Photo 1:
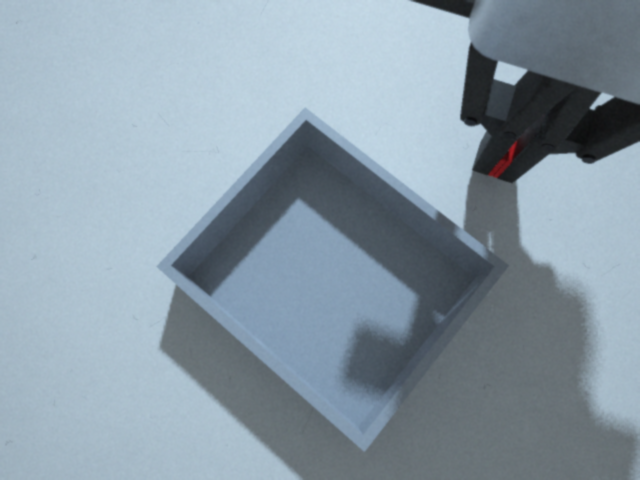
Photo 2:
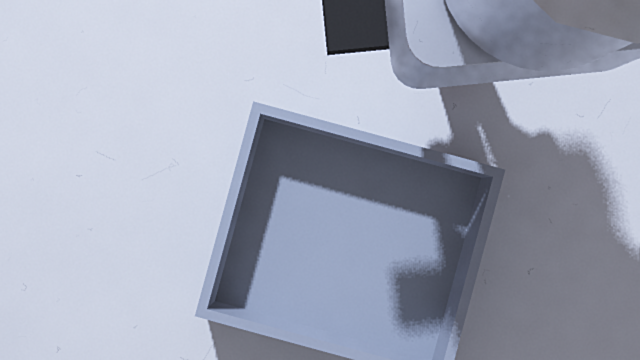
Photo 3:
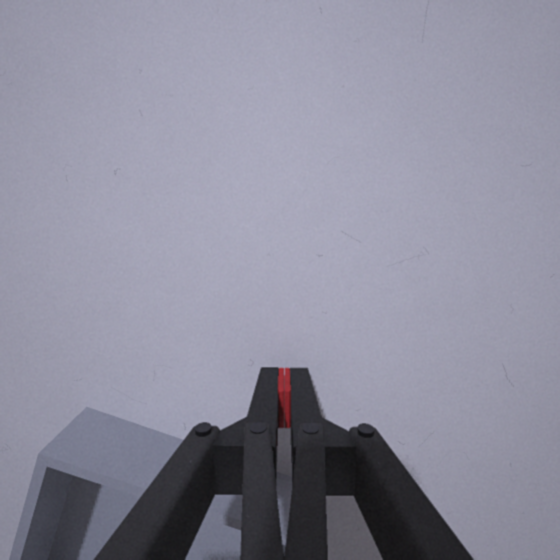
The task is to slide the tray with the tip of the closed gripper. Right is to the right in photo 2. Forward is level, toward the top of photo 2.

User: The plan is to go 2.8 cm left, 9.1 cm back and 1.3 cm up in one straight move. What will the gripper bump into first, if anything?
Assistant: The tray
